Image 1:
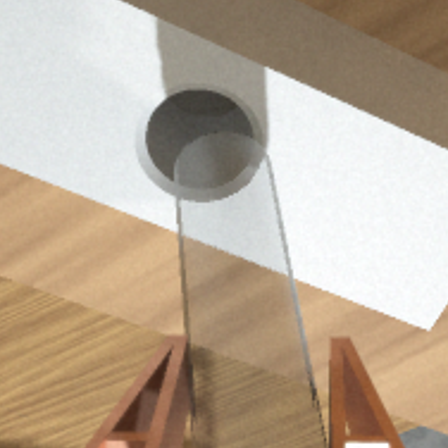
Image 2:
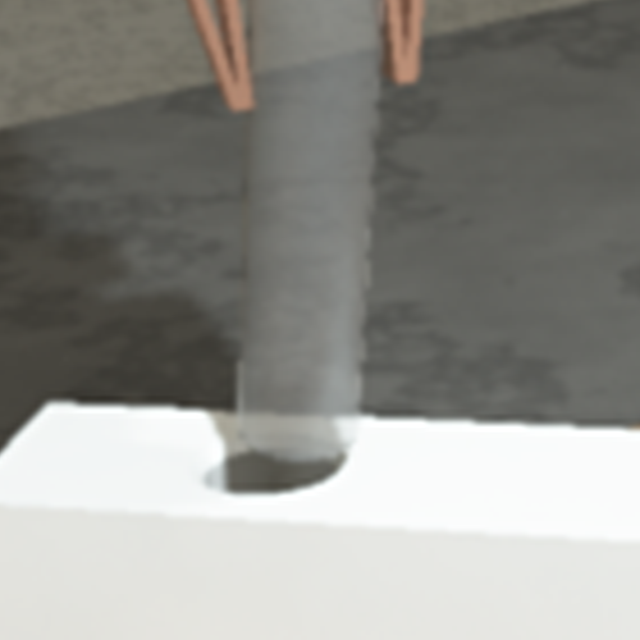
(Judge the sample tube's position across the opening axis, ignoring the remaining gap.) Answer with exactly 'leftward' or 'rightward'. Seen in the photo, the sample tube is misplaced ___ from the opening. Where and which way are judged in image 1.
rightward
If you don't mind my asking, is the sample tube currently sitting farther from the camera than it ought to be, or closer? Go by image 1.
farther
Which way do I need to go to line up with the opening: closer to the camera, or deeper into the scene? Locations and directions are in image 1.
Closer to the camera.
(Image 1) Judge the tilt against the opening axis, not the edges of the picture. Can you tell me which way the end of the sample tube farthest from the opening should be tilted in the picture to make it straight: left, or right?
Left
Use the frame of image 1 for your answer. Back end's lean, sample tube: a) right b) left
a
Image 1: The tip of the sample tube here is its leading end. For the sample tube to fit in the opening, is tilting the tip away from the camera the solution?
Yes
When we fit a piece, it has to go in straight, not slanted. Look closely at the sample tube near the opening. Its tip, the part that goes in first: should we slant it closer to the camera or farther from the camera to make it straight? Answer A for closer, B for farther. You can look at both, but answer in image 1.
B
